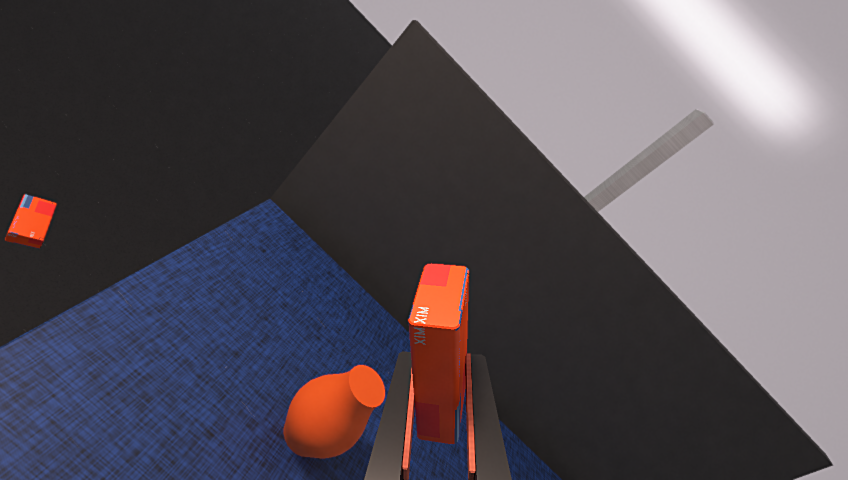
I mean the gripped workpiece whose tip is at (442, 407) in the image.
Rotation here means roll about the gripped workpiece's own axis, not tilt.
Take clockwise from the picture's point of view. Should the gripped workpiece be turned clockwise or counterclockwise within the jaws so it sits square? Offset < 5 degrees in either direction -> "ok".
Counterclockwise
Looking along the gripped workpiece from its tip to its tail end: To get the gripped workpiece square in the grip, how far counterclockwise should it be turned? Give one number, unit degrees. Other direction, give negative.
-7.4
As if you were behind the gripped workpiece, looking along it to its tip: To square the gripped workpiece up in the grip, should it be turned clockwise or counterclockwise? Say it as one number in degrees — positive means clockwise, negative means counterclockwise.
-7.4
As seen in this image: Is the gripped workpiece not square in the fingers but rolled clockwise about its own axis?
Yes
